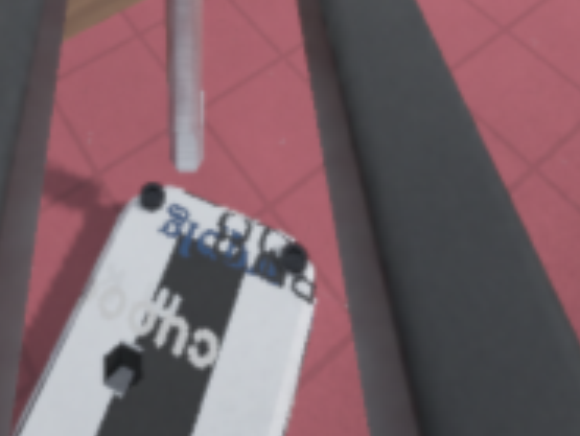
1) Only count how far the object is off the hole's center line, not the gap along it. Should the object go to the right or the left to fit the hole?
It should go to the left.

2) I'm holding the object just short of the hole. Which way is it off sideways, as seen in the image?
Right.

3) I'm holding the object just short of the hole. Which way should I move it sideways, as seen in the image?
Left.

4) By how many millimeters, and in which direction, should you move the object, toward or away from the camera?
30.8 mm toward the camera

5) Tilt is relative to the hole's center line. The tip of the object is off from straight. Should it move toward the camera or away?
away

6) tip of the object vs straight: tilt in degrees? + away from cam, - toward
-11.2°
